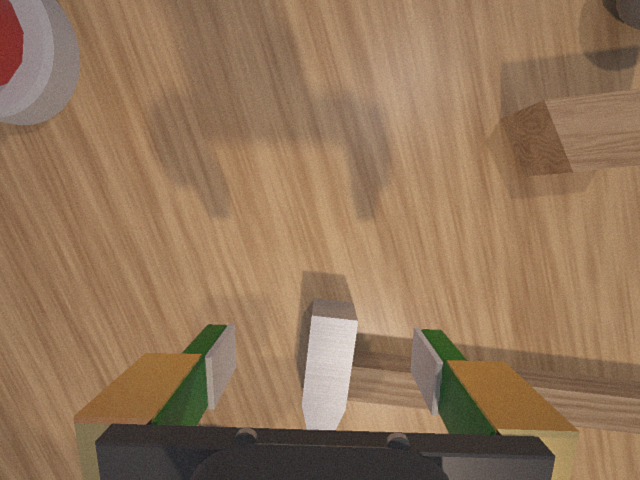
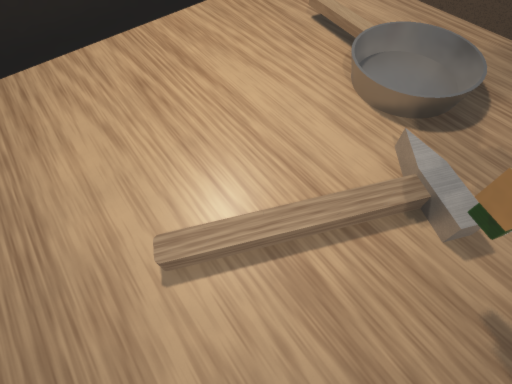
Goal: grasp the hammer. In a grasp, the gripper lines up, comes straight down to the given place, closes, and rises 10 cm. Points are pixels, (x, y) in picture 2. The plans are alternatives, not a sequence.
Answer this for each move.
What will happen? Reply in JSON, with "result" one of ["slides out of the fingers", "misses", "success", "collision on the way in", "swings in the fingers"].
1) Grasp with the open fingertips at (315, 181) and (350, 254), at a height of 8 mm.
{"result": "swings in the fingers"}
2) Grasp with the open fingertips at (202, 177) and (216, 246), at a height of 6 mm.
{"result": "collision on the way in"}
